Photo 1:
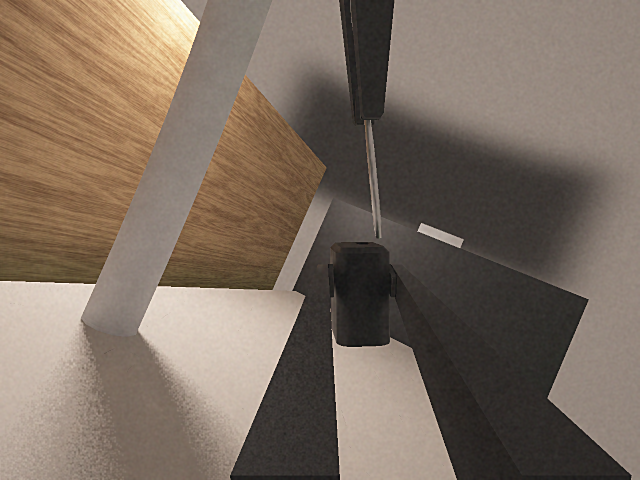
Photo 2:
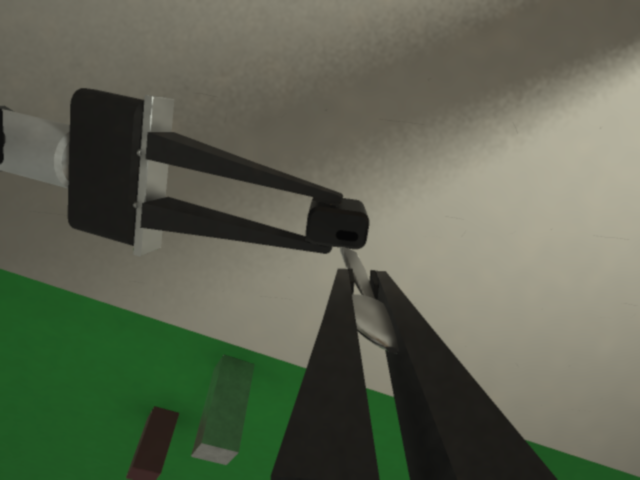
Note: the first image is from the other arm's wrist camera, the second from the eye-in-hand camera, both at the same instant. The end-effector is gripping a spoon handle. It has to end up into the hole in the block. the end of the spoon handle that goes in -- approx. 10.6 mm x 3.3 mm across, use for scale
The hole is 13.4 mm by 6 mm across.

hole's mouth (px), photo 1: (362, 243)
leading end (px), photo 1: (378, 238)
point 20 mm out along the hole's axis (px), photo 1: (362, 200)
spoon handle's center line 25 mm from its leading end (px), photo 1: (373, 185)
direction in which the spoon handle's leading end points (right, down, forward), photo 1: [0.09, 1.00, -0.01]
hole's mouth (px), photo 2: (347, 235)
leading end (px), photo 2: (347, 250)
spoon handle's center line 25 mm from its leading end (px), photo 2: (352, 261)
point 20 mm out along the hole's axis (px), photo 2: (348, 245)
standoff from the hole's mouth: 2.2 mm
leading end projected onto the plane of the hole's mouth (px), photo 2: (347, 249)
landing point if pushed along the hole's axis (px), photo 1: (379, 242)
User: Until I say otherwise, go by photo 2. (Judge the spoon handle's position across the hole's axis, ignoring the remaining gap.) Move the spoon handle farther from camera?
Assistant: No
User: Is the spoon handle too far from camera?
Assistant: Yes
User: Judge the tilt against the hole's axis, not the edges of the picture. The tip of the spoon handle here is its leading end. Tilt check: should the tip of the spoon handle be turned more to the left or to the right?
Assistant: right
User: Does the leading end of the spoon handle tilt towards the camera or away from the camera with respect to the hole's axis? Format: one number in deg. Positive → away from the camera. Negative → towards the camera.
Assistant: 3
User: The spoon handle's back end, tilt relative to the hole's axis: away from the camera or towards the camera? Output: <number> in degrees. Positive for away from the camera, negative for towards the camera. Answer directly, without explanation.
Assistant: -3
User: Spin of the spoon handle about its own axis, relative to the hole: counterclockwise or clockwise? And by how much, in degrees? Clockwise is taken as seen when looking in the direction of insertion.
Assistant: 15 deg clockwise
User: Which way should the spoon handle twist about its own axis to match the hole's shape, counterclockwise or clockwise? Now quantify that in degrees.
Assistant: 15 deg counterclockwise
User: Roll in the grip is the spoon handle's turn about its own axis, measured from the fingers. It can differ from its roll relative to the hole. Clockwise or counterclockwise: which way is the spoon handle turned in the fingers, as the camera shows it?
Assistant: clockwise
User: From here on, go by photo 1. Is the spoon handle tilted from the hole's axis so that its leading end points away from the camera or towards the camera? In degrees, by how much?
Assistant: 3 deg towards
